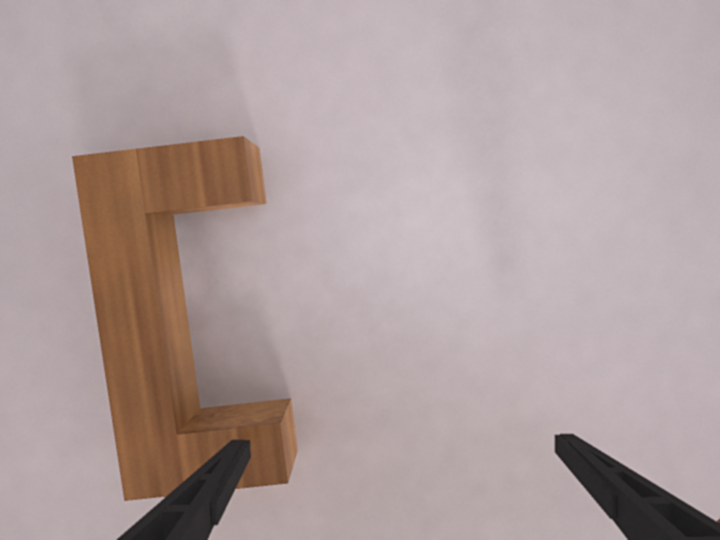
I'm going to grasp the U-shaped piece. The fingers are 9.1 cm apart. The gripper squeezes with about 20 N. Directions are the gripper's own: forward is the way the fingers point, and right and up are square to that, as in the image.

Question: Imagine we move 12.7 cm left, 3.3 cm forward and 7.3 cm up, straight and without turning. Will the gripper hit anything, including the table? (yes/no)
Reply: yes
